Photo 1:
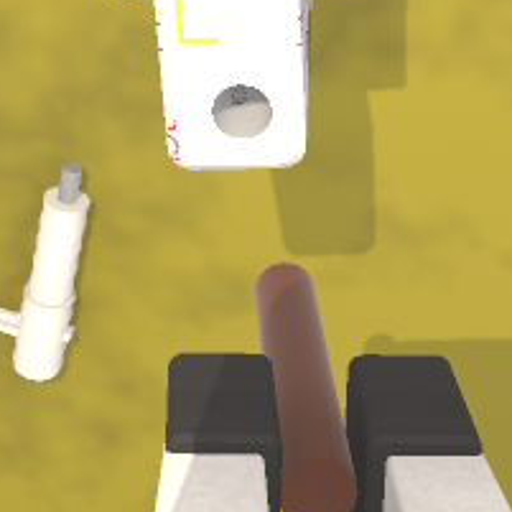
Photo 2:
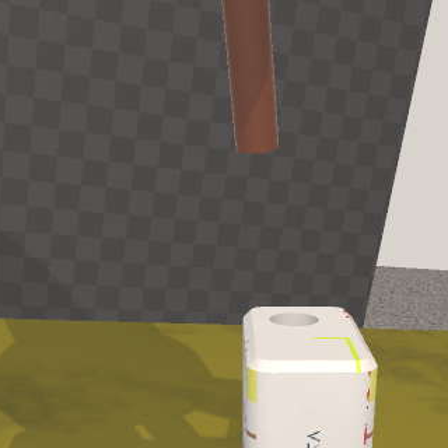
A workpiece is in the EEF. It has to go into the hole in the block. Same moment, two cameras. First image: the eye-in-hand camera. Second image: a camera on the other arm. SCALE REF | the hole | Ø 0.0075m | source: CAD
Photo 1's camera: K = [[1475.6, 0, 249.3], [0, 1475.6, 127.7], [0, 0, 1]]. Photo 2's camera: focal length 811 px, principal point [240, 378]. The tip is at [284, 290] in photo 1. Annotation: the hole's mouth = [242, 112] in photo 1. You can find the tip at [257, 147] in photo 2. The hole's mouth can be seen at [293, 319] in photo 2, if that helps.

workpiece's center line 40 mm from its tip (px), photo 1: [313, 468]
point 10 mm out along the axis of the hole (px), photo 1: [237, 148]
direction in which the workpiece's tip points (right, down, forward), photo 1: [-0.04, -0.27, 0.96]
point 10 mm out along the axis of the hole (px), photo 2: [295, 254]
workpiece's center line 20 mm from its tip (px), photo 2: [245, 6]
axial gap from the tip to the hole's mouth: 24.5 mm
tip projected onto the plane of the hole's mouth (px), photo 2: [255, 301]
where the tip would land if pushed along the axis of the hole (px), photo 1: [290, 186]
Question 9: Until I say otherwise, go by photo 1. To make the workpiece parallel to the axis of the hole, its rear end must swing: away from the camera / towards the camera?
away
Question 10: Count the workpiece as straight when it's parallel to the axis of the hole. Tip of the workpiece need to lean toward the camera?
Yes
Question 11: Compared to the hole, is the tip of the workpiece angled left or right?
Left.
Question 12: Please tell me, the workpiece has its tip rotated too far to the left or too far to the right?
Too far to the left.
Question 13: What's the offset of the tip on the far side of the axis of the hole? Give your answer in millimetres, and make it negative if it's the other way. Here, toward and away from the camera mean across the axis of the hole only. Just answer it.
9.7
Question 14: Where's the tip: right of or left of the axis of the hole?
right
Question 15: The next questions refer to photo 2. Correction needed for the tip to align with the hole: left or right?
right
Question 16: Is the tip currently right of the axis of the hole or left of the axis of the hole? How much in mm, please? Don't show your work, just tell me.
left, 6.1 mm
